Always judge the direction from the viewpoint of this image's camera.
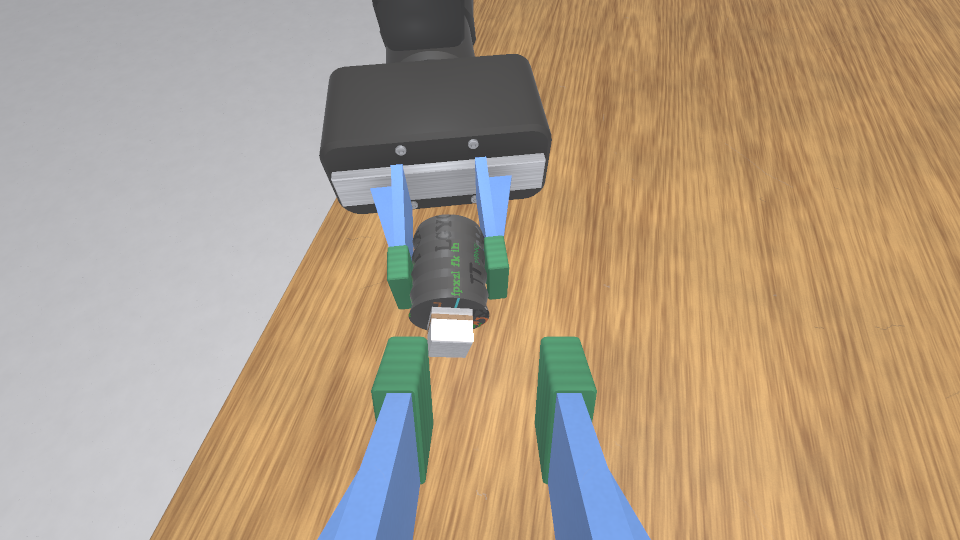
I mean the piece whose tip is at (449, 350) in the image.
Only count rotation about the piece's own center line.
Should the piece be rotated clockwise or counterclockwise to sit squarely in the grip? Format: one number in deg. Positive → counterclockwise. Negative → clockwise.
+13
